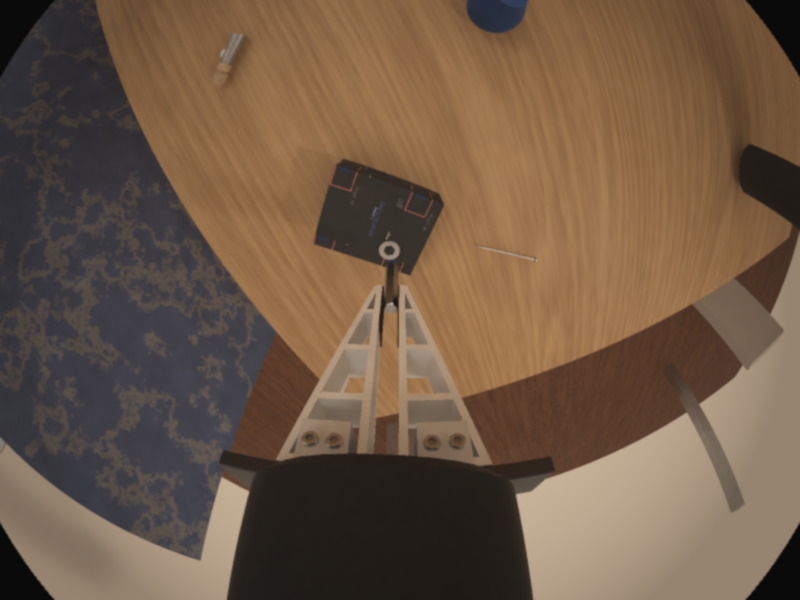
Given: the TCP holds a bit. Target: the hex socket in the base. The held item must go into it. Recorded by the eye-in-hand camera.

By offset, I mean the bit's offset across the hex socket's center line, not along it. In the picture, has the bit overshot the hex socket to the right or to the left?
It has overshot to the right.
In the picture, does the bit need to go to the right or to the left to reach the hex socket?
It needs to go to the left.
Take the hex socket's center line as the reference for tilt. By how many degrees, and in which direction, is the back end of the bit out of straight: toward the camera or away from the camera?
5°, away from the camera
